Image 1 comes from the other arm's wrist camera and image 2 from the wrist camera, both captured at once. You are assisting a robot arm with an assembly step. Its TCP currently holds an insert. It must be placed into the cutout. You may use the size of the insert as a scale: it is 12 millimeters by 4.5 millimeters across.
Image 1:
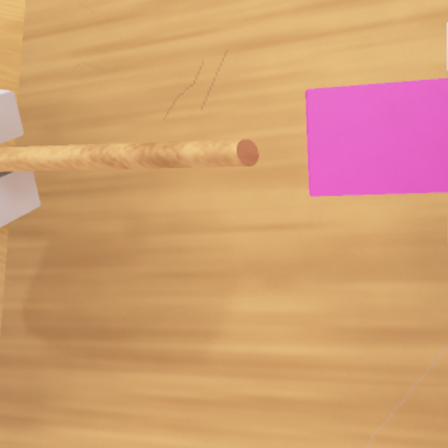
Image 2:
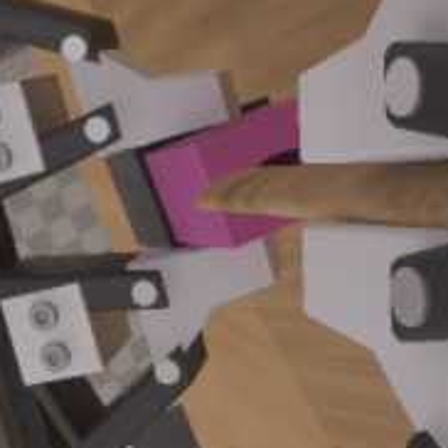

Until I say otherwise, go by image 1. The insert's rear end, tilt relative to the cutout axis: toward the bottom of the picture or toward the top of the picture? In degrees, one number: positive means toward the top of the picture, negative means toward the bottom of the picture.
+1

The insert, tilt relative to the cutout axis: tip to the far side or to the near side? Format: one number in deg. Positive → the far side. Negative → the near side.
-1

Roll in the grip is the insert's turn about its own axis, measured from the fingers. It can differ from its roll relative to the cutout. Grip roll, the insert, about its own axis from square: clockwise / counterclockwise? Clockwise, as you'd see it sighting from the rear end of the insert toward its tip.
Counterclockwise

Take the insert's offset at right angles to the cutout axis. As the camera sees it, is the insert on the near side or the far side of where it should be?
the near side
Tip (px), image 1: (248, 152)
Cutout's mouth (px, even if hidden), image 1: (321, 147)
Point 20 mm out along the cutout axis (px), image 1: (216, 153)
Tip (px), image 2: (233, 188)
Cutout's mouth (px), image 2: (285, 167)
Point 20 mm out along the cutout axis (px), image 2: (334, 162)
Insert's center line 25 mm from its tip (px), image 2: (296, 189)
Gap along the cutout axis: 10.1 mm
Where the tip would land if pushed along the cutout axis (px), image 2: (214, 189)
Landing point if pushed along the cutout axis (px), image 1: (307, 149)

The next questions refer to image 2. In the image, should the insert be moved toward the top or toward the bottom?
Top
